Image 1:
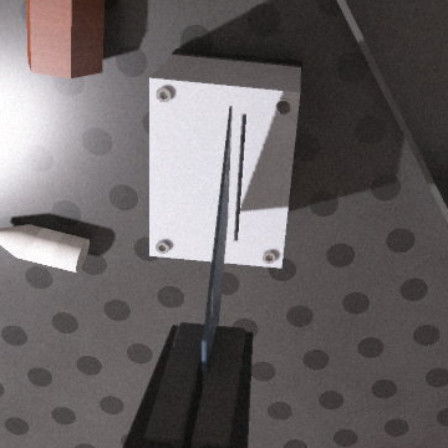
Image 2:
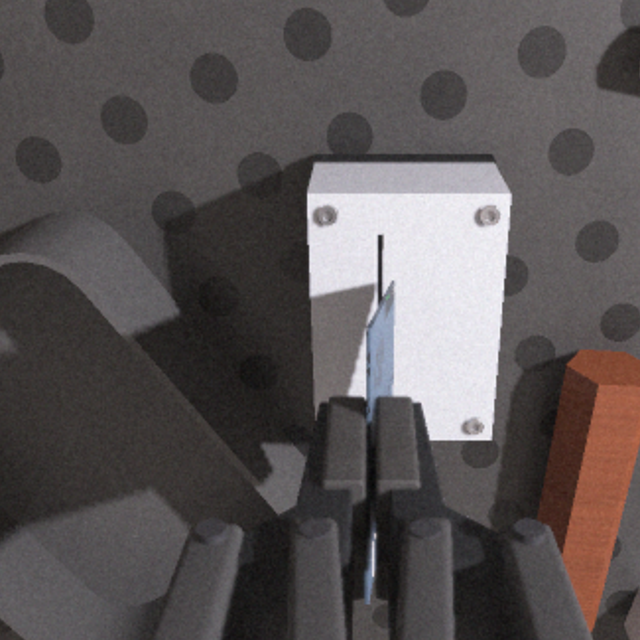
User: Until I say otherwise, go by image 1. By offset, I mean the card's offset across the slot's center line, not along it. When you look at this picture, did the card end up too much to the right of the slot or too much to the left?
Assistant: left
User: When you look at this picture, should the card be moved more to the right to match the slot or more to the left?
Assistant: right
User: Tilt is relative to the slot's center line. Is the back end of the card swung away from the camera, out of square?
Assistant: Yes
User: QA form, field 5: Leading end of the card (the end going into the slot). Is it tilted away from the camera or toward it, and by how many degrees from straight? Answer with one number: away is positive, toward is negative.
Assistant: -13°
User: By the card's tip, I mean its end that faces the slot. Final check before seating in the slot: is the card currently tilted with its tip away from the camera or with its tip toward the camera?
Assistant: It is tilted with its tip 13° toward the camera.
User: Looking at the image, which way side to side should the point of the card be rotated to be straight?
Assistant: Right
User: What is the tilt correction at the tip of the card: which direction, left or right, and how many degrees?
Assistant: Right, 7°
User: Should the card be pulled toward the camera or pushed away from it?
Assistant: pushed
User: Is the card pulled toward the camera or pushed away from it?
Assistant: pulled
